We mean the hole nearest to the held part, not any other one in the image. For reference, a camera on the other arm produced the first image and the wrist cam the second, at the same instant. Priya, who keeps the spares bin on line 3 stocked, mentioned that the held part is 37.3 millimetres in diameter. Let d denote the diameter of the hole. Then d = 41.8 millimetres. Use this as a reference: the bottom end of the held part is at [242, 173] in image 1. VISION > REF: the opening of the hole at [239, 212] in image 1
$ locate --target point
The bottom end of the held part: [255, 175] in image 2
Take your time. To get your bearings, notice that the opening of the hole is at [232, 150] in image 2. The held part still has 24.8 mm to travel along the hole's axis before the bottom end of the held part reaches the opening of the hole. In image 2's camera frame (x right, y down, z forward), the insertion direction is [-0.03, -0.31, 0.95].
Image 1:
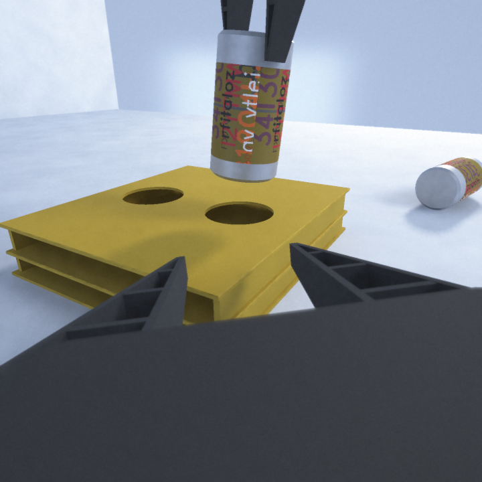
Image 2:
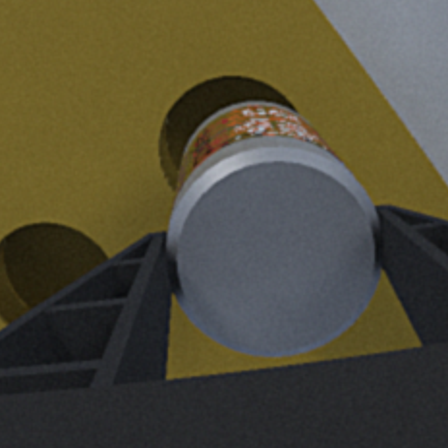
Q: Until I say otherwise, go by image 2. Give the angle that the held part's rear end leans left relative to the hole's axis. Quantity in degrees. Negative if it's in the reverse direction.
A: -3.4
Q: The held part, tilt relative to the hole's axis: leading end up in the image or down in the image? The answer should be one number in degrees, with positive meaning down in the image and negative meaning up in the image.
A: 4.9
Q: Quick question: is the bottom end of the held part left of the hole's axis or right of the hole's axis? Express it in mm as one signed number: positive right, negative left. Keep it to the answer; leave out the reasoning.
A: 6.5
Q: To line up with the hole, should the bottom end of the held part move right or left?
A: Left
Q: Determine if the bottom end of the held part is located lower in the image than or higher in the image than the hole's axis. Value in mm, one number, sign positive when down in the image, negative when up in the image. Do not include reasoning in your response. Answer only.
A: 0.1
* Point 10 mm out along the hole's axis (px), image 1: [239, 196]
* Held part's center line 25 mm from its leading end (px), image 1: [247, 128]
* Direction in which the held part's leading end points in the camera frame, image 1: [-0.10, 0.90, 0.42]
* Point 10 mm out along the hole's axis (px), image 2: [231, 159]
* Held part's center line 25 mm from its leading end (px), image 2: [261, 198]
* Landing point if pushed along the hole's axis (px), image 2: [256, 150]
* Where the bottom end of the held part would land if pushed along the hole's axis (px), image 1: [243, 215]
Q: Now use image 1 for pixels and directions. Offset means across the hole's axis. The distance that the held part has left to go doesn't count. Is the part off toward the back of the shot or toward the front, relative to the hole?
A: Toward the front
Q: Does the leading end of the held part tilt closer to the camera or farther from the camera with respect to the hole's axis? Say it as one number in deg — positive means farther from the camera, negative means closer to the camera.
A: 1.3
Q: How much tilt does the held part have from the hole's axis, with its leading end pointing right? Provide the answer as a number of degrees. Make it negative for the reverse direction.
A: -5.8
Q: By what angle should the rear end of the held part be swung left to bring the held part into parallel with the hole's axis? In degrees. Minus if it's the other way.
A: 5.8
